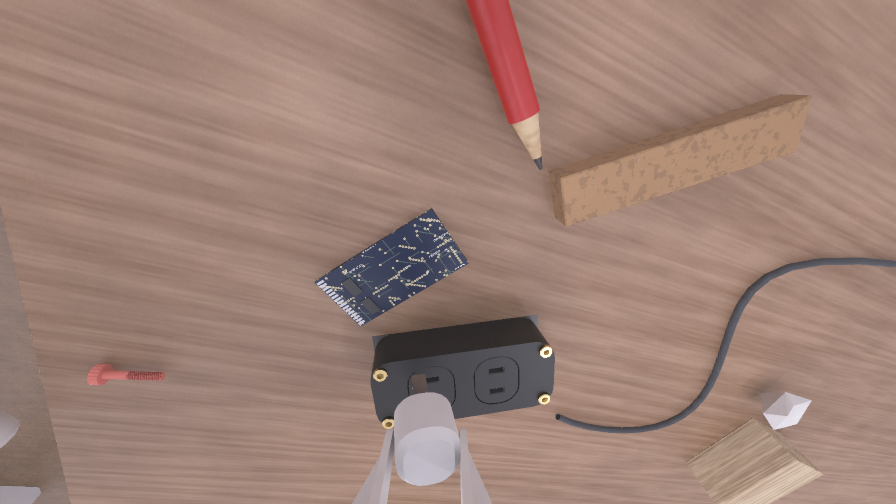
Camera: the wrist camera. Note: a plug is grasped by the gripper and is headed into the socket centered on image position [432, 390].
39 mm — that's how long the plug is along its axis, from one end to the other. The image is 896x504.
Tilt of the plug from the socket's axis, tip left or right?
Left
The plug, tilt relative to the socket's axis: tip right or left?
Left
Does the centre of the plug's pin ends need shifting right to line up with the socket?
Yes
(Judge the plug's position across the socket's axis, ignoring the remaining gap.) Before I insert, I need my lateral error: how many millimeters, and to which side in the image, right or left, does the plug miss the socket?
6.2 mm, left
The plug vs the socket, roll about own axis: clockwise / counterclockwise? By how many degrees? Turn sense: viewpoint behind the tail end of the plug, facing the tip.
4.0° clockwise
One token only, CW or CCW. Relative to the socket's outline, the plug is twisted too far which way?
CW
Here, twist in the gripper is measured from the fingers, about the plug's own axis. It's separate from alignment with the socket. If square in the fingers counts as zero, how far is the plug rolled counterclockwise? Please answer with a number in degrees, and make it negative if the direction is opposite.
0.9
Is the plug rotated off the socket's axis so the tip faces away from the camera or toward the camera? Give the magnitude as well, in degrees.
3.8° away
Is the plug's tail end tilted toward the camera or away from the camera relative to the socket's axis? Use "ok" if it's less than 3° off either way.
Toward
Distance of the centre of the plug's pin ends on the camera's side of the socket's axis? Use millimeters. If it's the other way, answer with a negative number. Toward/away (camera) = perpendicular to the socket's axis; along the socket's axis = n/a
9.8
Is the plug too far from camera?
No
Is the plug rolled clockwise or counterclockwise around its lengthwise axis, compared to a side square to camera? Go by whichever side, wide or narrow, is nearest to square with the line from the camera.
Clockwise
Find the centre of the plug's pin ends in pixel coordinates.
(418, 387)
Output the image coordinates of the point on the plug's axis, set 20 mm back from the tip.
(423, 420)
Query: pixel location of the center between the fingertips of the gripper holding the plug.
(427, 432)
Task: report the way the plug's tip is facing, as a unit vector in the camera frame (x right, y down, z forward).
[-0.18, -0.25, 0.95]
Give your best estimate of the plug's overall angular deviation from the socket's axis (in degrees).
5.3
